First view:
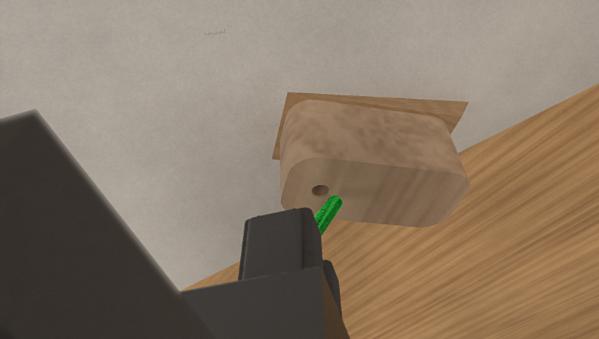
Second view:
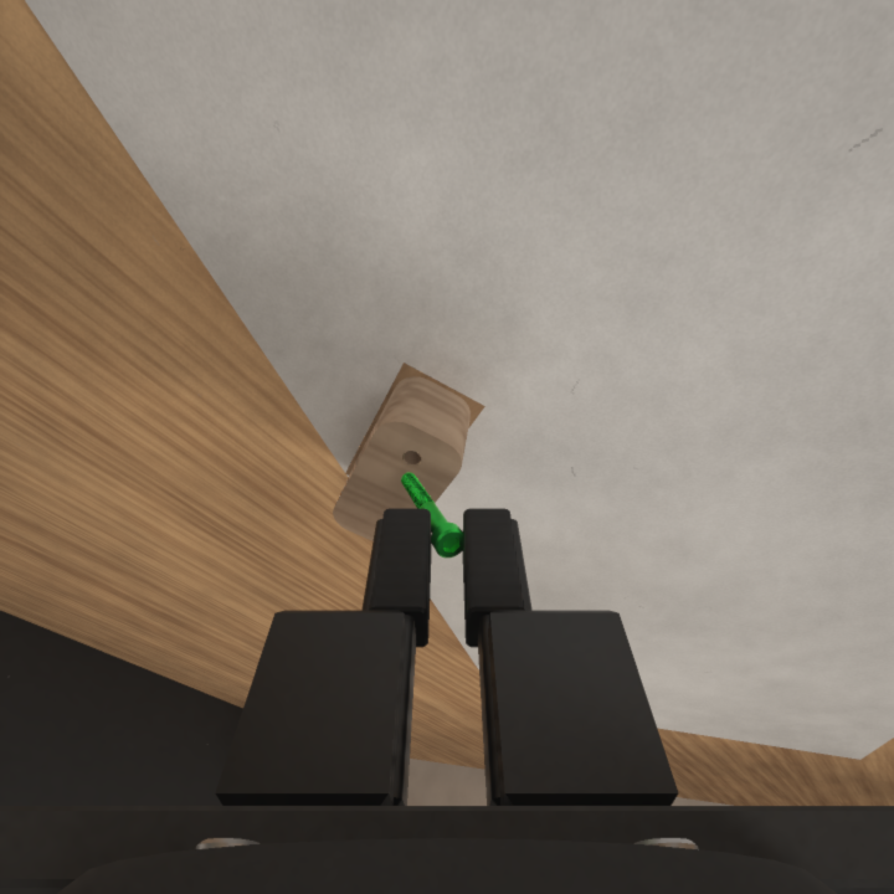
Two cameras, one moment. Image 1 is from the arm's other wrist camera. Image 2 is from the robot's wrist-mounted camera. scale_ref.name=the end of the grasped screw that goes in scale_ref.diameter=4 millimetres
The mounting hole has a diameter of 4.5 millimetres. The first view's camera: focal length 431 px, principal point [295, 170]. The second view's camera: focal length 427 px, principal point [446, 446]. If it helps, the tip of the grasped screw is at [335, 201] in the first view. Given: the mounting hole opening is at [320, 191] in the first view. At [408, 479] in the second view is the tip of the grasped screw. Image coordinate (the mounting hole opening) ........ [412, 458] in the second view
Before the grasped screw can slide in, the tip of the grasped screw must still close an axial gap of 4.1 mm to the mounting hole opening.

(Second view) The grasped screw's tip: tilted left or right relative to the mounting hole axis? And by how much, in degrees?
20 degrees left

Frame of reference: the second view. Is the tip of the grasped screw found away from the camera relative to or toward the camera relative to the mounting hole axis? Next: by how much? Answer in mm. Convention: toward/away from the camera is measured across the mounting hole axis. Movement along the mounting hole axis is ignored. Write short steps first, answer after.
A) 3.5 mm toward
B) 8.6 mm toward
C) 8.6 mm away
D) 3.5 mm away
The second view: tip at [408, 479], mounting hole at [412, 458]
The first view: tip at [335, 201], mounting hole at [320, 191]
Let g be the gap along the axis, d the offset away from the second view's camera, and s the offset to the right in the second view
s ≈ 0.7 mm
In the second view it looks 5.3 mm out along the axis: 0.68 g + 0.73 d = 5.3
In the first view it looks 3.5 mm across the axis (right is positive): 0.99 d + 0.1 s = 3.5
Solving: g = 4.1 mm, d = 3.5 mm
Final answer: D

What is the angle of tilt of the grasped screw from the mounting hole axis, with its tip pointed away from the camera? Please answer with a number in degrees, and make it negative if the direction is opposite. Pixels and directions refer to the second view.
28

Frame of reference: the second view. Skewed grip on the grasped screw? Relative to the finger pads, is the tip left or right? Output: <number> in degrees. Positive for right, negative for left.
-19
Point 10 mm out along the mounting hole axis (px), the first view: [323, 223]
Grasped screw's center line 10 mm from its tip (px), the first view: [321, 221]
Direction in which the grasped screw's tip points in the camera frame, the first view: [0.41, -0.40, 0.82]
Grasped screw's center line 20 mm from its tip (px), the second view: [431, 514]
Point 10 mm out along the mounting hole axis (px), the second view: [403, 485]
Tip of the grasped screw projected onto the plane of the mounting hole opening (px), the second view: [411, 468]
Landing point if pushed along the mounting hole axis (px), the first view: [334, 189]

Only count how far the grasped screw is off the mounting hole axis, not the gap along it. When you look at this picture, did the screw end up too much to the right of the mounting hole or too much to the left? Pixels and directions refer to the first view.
right

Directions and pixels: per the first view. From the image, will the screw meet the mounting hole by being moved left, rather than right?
Yes
